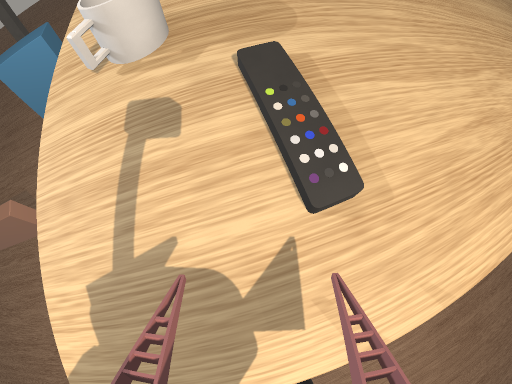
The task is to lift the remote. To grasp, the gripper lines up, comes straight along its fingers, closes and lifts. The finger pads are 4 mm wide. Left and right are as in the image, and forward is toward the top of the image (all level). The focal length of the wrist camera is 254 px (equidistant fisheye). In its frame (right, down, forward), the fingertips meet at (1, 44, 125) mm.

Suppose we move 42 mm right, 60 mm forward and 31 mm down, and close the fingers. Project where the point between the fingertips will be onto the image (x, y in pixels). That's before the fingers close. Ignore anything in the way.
(319, 187)

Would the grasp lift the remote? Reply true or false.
true

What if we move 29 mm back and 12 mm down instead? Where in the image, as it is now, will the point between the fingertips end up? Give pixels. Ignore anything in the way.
(258, 327)

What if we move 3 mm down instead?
(258, 278)
